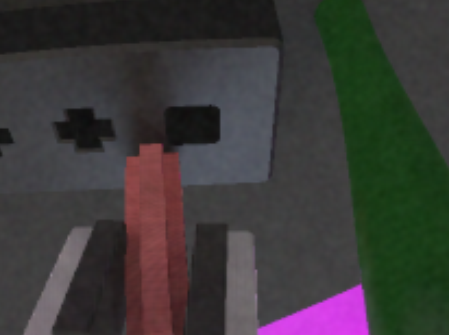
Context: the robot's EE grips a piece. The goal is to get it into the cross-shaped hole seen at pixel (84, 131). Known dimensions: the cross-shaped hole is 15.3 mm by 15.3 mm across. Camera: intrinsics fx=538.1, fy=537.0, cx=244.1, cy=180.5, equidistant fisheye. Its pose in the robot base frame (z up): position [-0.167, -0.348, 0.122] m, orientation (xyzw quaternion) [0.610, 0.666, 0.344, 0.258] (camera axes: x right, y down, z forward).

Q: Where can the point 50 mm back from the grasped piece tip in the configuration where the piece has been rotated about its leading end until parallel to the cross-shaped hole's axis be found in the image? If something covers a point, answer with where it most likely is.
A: (148, 327)
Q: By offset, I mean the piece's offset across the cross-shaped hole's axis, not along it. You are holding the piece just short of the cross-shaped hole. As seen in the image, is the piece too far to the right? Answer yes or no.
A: Yes
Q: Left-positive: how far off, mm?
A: -19.6 mm
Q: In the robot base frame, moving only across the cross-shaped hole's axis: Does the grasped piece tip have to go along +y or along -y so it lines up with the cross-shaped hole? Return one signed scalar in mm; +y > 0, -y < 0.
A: -18.6
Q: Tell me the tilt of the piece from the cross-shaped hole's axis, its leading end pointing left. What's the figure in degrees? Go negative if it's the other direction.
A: +3
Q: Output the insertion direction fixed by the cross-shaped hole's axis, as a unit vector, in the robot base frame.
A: [0.00, 0.00, -1.00]
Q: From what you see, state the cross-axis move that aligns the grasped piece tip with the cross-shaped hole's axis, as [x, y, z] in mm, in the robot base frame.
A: [-9.1, -18.6, 0.0]
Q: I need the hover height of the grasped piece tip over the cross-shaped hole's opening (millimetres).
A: 1.5 mm
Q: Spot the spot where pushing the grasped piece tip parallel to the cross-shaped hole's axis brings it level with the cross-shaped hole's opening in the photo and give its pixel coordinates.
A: (153, 155)
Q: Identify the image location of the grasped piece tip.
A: (153, 159)
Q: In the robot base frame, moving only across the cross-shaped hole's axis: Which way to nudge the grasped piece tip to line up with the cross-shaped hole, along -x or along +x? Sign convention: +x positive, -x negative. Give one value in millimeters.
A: -9.1
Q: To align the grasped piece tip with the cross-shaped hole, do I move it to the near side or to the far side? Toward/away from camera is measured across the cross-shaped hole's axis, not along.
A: Near side
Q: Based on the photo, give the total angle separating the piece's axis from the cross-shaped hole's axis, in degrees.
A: 3°
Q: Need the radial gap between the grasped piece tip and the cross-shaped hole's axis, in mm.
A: 20.7 mm
